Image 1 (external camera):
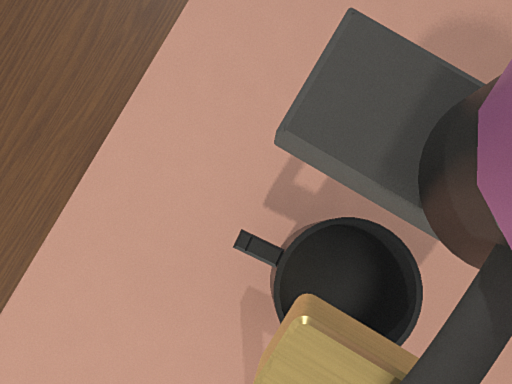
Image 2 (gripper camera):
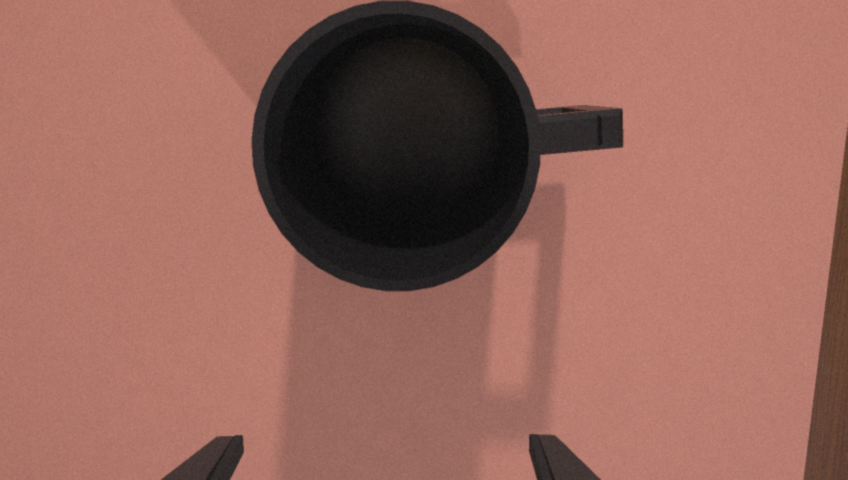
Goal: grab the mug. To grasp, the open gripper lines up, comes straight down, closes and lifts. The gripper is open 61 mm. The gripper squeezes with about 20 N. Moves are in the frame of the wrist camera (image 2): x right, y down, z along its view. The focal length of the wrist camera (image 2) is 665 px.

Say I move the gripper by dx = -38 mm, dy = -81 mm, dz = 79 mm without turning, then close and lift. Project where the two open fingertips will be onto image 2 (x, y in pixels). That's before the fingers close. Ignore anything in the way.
(195, 126) and (377, 125)

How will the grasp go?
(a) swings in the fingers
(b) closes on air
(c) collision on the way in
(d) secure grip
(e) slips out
d

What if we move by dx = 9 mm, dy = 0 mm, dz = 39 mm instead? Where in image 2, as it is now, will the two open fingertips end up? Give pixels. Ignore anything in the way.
(316, 399) and (540, 398)

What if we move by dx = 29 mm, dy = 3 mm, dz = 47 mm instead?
(388, 404) and (603, 403)
